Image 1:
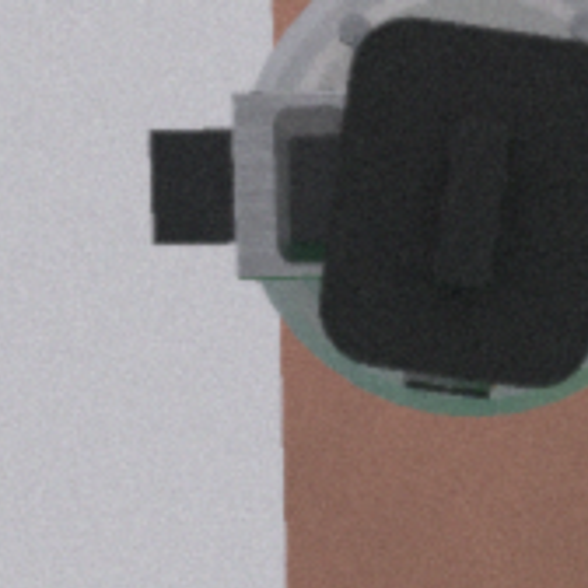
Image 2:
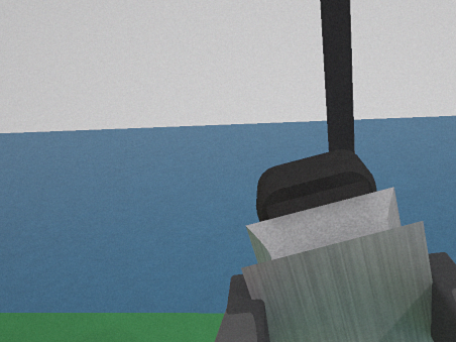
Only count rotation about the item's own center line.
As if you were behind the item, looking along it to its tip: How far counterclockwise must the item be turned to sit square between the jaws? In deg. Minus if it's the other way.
-9

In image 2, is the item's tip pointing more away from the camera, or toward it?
away
